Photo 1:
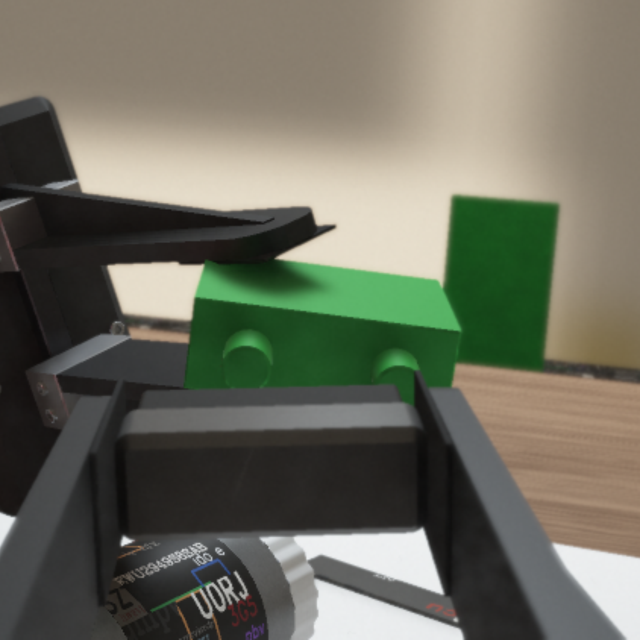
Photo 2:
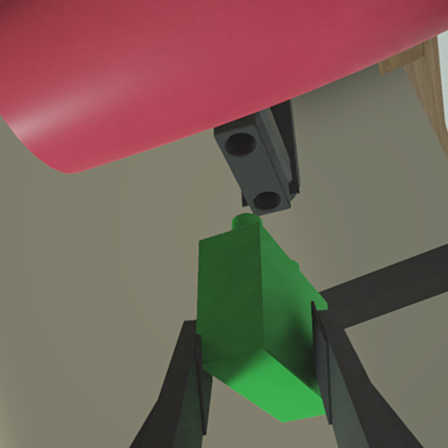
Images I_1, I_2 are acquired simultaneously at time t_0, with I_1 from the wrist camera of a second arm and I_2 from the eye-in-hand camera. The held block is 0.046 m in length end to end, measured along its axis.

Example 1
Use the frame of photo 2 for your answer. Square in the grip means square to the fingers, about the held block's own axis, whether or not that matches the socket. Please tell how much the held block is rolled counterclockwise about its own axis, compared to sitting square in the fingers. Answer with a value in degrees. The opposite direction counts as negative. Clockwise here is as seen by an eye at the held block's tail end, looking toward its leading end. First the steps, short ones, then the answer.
Across its leading end, its midline runs from (254, 248) to (280, 240)
Square in the fingers, that would run from (252, 245) to (281, 243)
So it's rolled about 24° counterclockwise
Final answer: 24
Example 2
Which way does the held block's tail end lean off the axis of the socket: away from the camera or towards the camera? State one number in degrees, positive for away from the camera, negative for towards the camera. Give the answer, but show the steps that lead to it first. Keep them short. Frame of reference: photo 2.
If it were straight, the held block would be seen about 54° from end-on
It's seen about 56° from end-on
Its tail end leans 56 - 54 = 2° away from the camera, so its leading end points towards the camera
Final answer: 2
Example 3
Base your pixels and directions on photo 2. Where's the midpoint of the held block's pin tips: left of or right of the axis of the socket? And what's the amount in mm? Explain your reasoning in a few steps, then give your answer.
Leading end at (267, 244), socket at (255, 175)
Gap along the axis ≈ 20.4 mm
Pushed straight in, it lands at (262, 193)
Its miss has a component of 5.8 px right
Scale that way ≈ 3.15 px/mm
Offset = 5.8 / 3.15 = 1.8 mm
Final answer: Right, 1.8 mm
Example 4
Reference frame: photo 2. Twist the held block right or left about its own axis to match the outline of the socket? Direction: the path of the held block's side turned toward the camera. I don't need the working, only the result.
Right
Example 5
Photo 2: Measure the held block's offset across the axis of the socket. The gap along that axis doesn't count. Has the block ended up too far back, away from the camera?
Yes
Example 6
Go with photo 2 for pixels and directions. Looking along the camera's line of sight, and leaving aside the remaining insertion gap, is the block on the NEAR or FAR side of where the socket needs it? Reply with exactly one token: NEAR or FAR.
FAR
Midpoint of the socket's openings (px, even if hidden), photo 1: (270, 425)
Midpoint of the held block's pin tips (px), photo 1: (322, 380)
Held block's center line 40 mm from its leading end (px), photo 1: (318, 312)
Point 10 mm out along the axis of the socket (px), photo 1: (270, 404)
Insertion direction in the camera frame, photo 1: [0.02, 0.20, -0.98]
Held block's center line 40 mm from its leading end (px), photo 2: (273, 369)
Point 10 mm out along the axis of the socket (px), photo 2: (257, 199)
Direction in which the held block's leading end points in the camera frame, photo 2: [-0.05, -0.82, 0.58]
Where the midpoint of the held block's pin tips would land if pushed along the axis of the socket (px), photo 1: (329, 421)
